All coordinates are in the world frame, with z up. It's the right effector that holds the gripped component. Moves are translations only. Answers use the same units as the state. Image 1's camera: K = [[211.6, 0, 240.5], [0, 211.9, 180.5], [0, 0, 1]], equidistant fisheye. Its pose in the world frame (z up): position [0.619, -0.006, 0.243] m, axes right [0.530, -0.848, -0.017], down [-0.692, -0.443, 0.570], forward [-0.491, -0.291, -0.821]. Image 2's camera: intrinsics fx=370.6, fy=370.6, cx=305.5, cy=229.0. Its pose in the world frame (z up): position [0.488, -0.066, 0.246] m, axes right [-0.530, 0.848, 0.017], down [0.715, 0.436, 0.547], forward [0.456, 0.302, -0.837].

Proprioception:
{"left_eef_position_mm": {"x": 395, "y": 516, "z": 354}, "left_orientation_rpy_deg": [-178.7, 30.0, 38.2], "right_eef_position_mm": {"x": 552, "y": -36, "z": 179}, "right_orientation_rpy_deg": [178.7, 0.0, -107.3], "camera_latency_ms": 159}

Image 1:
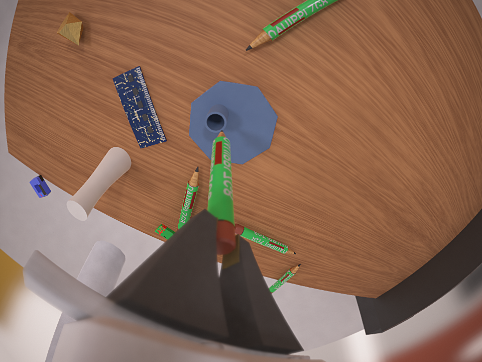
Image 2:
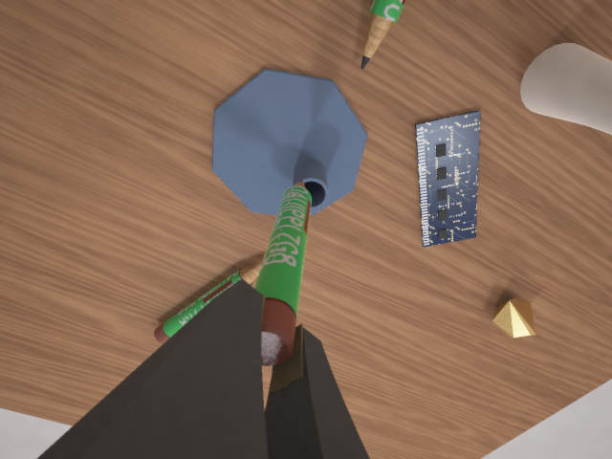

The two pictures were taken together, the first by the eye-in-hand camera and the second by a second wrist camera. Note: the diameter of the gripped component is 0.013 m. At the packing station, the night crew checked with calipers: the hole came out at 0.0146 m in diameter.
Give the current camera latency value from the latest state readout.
159 ms
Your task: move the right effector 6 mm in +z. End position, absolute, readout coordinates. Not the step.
{"x": 552, "y": -36, "z": 185}
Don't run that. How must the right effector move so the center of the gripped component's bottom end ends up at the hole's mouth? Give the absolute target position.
{"x": 556, "y": -28, "z": 179}
